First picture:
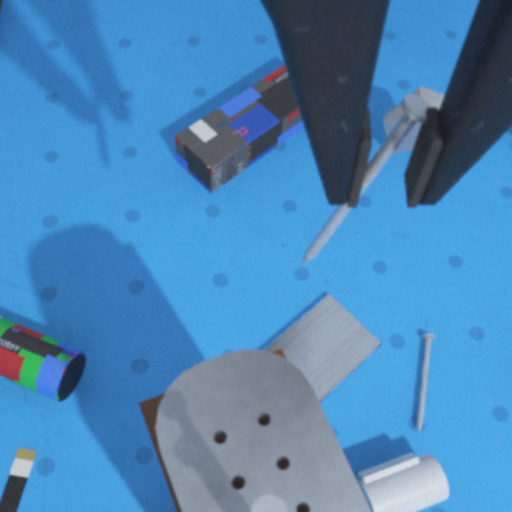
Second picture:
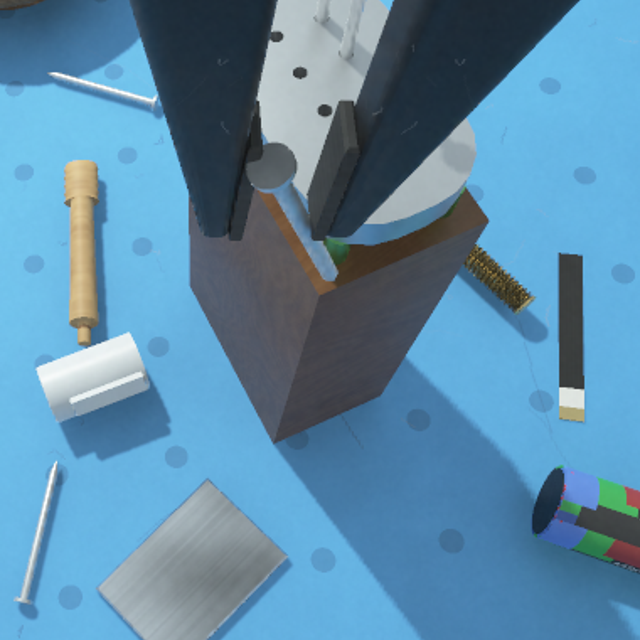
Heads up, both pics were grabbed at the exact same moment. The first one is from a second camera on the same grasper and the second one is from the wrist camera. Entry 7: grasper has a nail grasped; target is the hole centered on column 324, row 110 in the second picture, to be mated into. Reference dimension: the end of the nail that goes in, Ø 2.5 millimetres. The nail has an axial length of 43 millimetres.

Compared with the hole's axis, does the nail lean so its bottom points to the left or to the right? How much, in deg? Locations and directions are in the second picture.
Right, 14.8°

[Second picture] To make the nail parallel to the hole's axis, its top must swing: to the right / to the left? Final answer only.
Right

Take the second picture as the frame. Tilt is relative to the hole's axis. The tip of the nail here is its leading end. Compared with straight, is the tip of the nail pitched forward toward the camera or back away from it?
The tip is pitched back away from the camera.

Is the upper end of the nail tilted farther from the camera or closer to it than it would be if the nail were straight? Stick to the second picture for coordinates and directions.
closer

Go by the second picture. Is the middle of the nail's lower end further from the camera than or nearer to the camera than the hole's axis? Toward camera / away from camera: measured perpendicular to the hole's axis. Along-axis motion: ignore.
Nearer

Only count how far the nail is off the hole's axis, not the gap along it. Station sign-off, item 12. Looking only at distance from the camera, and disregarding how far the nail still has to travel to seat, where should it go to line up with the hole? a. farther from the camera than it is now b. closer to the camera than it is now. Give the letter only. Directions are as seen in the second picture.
a
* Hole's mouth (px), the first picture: x=283, y=463
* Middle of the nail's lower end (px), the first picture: x=302, y=263
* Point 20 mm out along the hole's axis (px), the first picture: x=294, y=440
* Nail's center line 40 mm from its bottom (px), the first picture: x=410, y=118
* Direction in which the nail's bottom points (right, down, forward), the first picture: [-0.39, 0.51, 0.77]
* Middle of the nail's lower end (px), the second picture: x=333, y=280
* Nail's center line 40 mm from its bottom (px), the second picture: x=275, y=175
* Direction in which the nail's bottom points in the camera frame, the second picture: [0.39, 0.17, 0.91]
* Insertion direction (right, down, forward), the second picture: [0.08, 0.34, 0.94]
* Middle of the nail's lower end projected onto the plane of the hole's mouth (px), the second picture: x=323, y=308
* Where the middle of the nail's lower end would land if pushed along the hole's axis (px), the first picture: x=296, y=286
